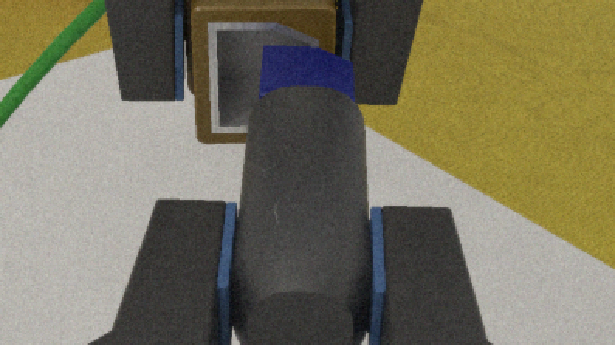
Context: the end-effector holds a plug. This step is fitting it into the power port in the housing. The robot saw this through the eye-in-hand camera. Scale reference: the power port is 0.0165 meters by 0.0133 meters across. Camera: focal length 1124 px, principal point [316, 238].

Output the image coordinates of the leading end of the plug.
[307, 94]
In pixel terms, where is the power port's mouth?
[263, 79]
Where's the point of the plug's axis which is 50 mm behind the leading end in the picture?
[300, 334]
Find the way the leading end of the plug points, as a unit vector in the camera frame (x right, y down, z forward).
[0.01, -0.63, 0.78]
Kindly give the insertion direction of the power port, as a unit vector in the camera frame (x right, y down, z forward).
[-0.07, -0.65, 0.76]
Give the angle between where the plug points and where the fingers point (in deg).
0 degrees
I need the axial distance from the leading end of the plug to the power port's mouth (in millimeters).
2.8 mm
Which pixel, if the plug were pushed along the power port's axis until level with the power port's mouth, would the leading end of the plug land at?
[306, 83]
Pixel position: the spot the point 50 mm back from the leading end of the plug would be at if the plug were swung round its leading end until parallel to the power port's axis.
[336, 342]
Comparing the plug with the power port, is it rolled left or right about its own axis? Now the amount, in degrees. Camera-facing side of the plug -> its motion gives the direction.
0 degrees
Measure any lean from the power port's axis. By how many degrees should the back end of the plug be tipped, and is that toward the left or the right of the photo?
4°, toward the right.
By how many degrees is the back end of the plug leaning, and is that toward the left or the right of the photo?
4°, toward the left.
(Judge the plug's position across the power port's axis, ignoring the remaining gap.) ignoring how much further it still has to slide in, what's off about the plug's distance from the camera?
it's too far
